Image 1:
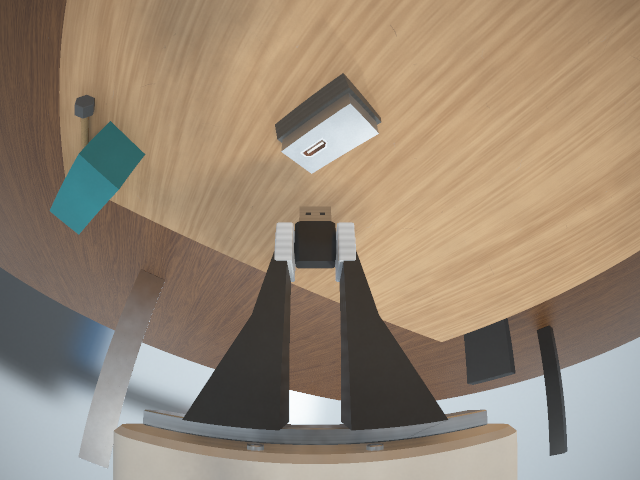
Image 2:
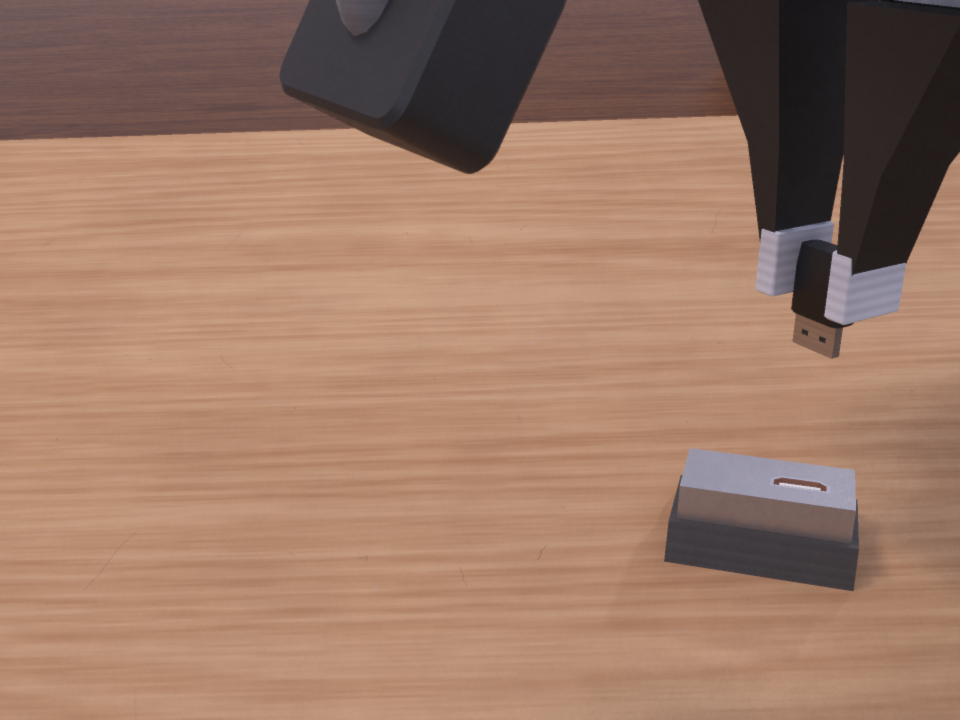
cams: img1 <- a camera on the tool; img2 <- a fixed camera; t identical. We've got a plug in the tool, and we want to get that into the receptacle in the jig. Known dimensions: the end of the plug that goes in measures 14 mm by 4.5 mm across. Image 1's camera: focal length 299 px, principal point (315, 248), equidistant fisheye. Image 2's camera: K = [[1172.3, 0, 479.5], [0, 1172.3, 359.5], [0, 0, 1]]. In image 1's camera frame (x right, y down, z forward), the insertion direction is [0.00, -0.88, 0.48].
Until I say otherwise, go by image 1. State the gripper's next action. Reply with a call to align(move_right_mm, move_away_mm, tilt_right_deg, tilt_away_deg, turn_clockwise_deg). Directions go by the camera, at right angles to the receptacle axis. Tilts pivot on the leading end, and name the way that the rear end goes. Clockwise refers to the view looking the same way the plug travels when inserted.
align(-0.1, 0.1, 0, 0, -42)
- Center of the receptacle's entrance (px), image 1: (315, 148)
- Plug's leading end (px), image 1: (315, 209)
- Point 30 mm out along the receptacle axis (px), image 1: (315, 190)
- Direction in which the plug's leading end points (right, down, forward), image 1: [0.00, -0.88, 0.48]
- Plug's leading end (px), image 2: (817, 349)
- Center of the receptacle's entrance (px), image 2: (800, 484)
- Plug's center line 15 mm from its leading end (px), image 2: (824, 296)
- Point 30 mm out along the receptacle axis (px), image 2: (813, 386)
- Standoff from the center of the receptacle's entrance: 40.8 mm
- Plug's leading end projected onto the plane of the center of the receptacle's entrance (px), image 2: (799, 484)
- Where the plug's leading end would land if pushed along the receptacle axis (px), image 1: (315, 148)
